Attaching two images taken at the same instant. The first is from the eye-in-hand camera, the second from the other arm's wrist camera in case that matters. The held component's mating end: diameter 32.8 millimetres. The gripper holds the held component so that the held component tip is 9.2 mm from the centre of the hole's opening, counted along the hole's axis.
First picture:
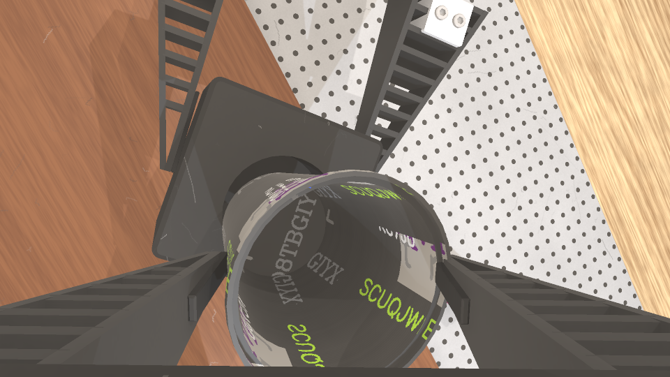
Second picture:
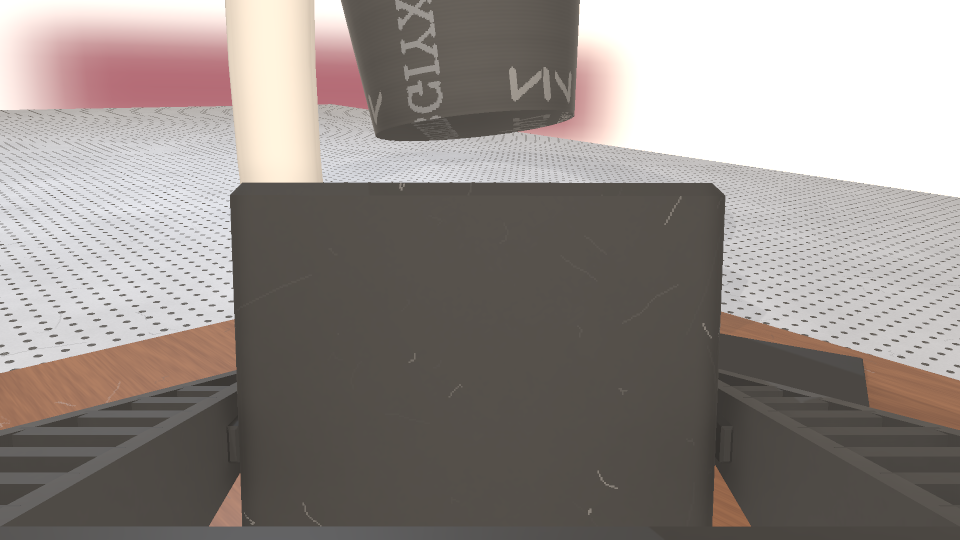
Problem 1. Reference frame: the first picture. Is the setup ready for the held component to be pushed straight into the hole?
No. Swing the held component's back end 5° to the left and 4° toward the top of the picture, pivoting on its tip. Shift the held component 3.5 mm to the right and 1.9 mm toward the top of the picture. Then slide it straight in.
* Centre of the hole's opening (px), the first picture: (282, 214)
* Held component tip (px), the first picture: (276, 226)
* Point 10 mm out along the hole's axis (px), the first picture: (288, 219)
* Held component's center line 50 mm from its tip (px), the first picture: (341, 284)
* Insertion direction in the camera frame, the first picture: [-0.30, -0.12, 0.95]
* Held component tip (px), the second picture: (475, 127)
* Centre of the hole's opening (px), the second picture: (458, 182)
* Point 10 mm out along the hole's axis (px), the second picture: (458, 120)
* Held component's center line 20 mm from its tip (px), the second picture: (462, 3)
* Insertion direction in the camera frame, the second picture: [0.00, 0.99, 0.12]
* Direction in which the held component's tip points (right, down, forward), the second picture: [0.10, 0.99, 0.08]
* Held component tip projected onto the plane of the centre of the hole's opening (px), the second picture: (475, 182)
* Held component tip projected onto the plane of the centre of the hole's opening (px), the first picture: (271, 220)
